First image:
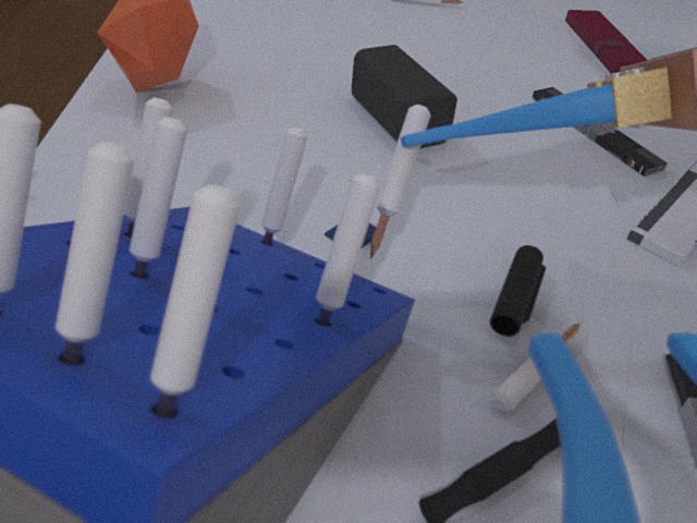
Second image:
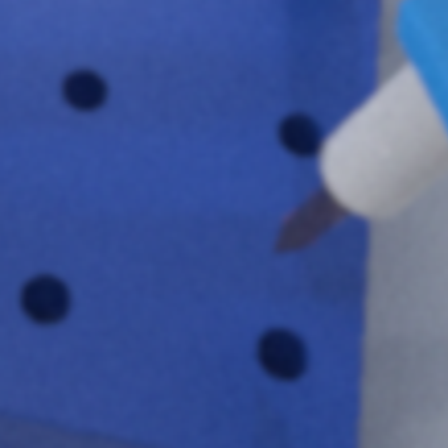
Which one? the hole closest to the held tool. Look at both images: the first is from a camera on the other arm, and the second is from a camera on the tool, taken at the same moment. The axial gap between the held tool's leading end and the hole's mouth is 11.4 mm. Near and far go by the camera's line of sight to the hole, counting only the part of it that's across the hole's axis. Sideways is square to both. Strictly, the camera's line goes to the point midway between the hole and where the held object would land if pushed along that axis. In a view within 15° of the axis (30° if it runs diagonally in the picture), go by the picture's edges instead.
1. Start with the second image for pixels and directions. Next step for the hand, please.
Tilt the held tool's rear end 12° left and 9° towards the camera, pivoting on its tip. Move the held tool 5 mm right and 4 mm towards the camera. Then push it straight in.
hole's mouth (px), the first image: (379, 290)
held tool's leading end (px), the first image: (370, 259)
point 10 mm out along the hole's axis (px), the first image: (387, 267)
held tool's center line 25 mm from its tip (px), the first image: (391, 196)
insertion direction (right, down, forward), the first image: [-0.29, 0.92, 0.27]
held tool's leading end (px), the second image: (274, 251)
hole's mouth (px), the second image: (283, 354)
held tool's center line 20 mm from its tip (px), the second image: (367, 171)
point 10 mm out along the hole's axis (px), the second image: (302, 322)
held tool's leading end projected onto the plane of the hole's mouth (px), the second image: (255, 291)
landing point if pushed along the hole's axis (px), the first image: (361, 286)
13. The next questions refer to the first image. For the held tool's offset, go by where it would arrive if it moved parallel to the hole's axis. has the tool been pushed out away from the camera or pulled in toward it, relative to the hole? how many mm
pulled in toward the camera, 2 mm
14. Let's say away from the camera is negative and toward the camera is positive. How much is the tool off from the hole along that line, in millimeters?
+2 mm
